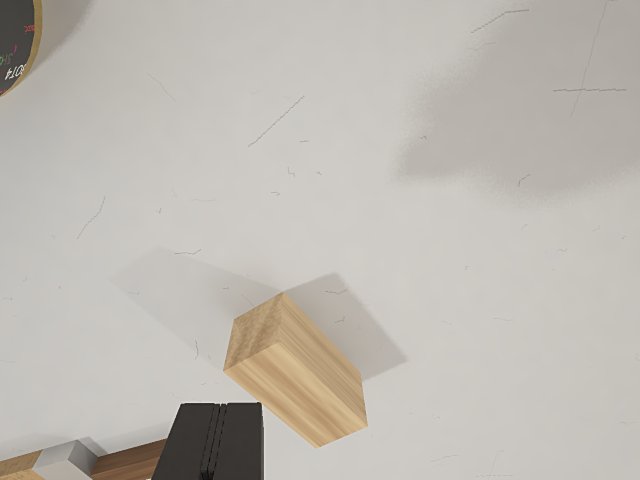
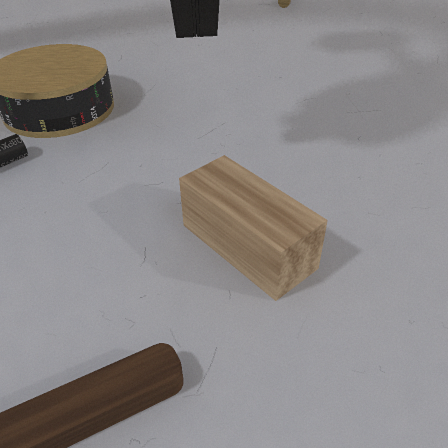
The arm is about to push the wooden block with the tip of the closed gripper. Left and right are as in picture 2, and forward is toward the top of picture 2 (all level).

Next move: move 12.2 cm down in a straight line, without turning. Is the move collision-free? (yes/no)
no
